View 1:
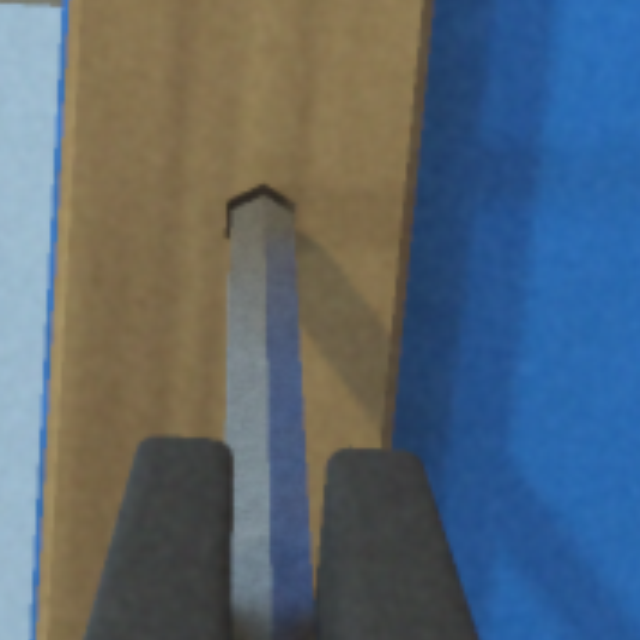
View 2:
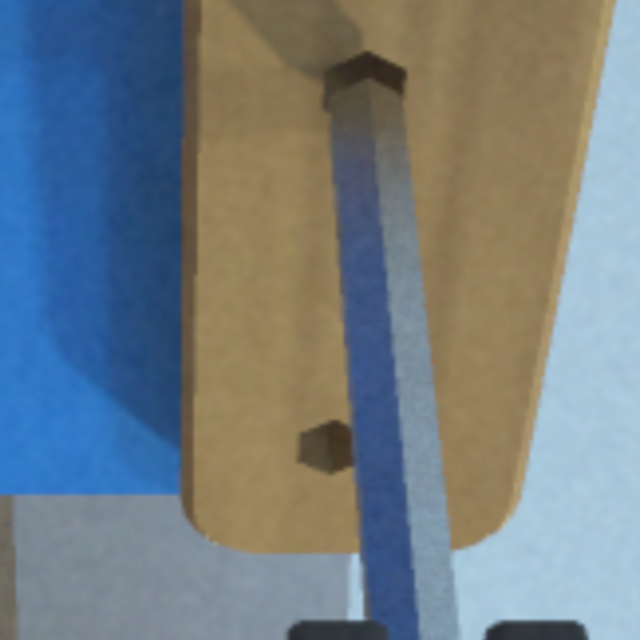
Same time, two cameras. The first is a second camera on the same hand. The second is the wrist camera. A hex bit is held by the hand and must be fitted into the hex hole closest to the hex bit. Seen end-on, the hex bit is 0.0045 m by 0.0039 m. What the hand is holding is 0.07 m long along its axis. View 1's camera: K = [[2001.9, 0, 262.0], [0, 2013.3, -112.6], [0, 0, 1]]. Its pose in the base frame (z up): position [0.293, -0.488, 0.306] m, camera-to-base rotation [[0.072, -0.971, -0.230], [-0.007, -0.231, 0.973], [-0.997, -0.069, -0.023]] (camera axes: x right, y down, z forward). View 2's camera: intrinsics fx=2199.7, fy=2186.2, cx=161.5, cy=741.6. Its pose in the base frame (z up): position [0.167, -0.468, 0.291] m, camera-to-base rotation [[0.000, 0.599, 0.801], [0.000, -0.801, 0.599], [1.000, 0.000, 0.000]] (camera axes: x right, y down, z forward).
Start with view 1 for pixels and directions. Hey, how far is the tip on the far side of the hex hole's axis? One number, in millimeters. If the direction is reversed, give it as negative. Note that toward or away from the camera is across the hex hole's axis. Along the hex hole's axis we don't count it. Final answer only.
0

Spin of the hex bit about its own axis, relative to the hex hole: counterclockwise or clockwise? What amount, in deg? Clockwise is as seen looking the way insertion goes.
0 degrees

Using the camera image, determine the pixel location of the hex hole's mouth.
(261, 220)

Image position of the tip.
(261, 226)

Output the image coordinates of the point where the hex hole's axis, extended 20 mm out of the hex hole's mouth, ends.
(263, 364)

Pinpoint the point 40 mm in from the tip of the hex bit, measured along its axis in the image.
(266, 583)

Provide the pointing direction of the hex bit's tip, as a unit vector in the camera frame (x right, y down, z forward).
[-0.01, -0.23, 0.97]

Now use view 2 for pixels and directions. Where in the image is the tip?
(365, 109)

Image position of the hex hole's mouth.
(364, 90)

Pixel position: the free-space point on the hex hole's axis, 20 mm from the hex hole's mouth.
(386, 338)

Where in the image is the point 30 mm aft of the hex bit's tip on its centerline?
(401, 509)

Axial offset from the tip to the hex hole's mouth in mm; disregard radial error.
1 mm

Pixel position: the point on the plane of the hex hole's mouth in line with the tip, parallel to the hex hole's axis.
(363, 93)

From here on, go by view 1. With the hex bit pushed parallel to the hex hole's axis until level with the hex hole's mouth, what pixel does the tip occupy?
(261, 217)
